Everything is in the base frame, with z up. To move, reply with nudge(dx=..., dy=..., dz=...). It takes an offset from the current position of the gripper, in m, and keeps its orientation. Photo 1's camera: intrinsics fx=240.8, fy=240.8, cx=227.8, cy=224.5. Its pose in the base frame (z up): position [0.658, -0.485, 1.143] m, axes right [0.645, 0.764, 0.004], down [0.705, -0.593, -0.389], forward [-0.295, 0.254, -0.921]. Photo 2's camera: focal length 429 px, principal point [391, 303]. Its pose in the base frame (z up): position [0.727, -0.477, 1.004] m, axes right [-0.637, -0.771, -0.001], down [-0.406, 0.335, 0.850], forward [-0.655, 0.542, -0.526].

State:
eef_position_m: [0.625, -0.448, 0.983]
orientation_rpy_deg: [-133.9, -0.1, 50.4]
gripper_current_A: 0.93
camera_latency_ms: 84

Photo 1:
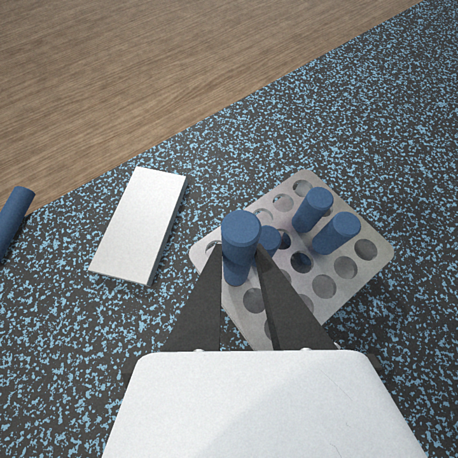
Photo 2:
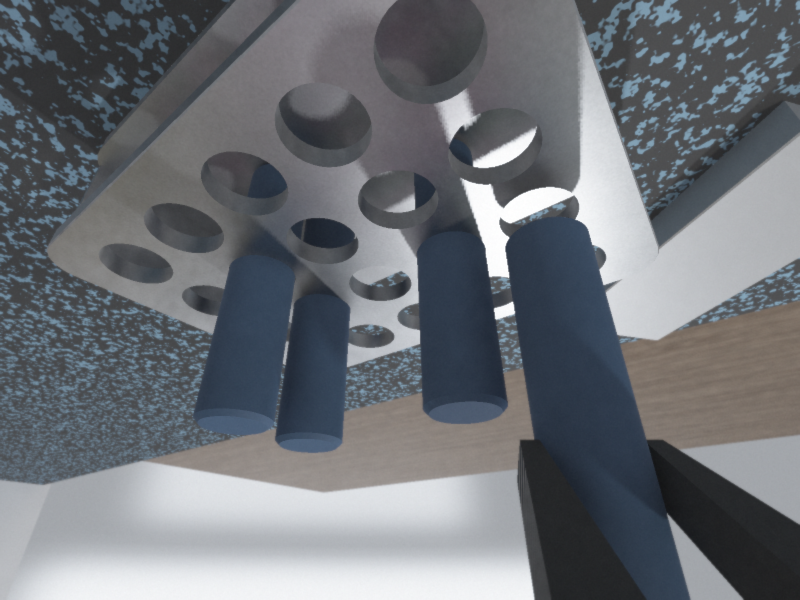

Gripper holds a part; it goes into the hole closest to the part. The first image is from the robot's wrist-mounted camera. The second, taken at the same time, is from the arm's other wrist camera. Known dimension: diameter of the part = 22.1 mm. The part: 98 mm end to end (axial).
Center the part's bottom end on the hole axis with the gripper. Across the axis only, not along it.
nudge(dx=-0.001, dy=0.001, dz=0.000)
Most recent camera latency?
84 ms
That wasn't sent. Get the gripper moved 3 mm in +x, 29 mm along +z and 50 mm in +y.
nudge(dx=0.003, dy=0.050, dz=0.029)
